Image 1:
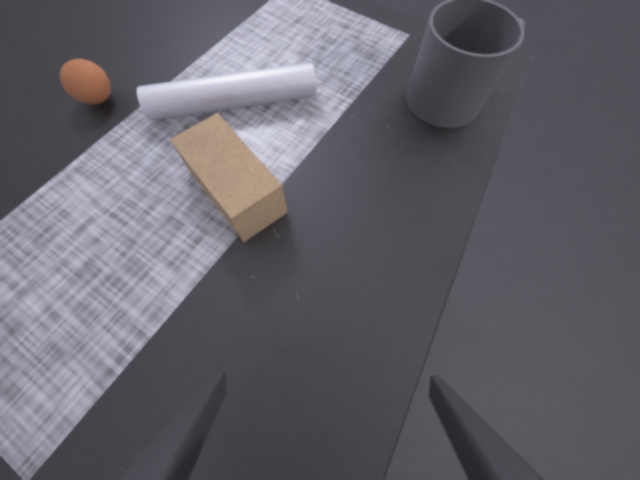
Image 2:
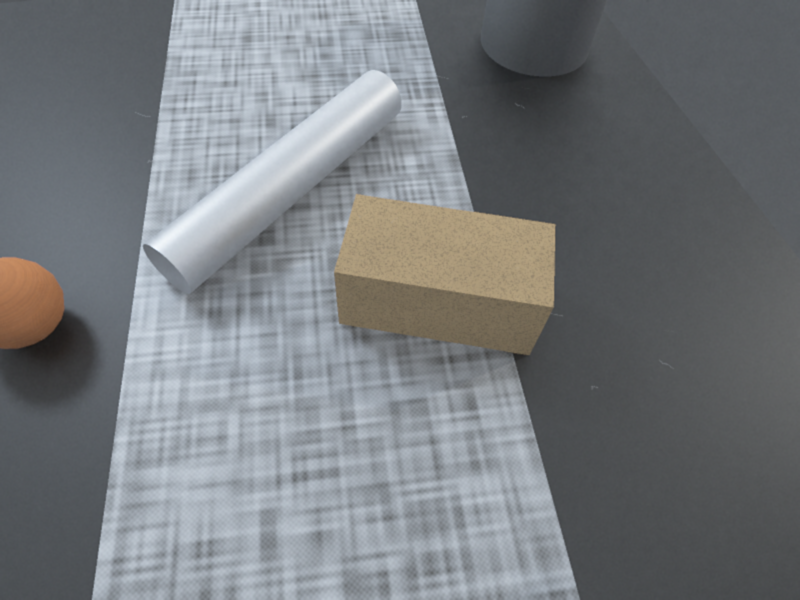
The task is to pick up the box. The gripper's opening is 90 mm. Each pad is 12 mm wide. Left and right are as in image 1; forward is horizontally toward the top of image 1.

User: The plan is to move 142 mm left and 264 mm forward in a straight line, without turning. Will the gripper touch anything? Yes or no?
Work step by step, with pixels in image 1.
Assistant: Path of the gripper's tip: (327, 383) to (142, 11)
Height above the table: 128 mm to 128 mm
Nothing is in the way.
Answer: No
